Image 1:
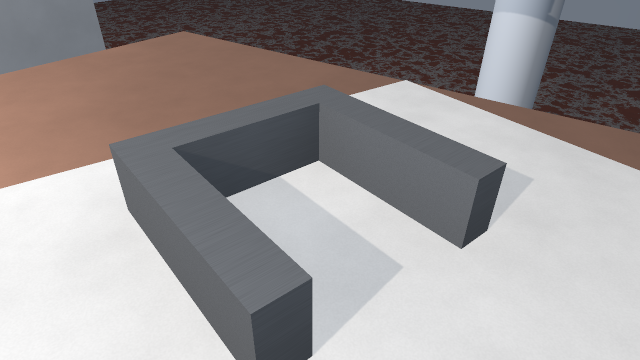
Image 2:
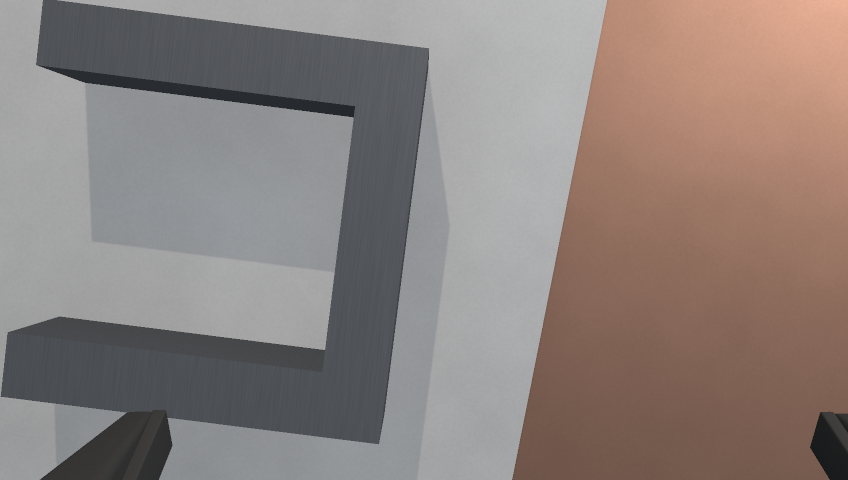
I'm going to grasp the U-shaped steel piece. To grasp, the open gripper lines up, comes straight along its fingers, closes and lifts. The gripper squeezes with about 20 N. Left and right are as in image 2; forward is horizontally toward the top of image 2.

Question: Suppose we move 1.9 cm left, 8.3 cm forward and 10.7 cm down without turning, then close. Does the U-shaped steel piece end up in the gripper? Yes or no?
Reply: No

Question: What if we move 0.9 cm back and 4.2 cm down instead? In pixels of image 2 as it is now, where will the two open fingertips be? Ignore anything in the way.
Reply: [238, 411] and [708, 413]
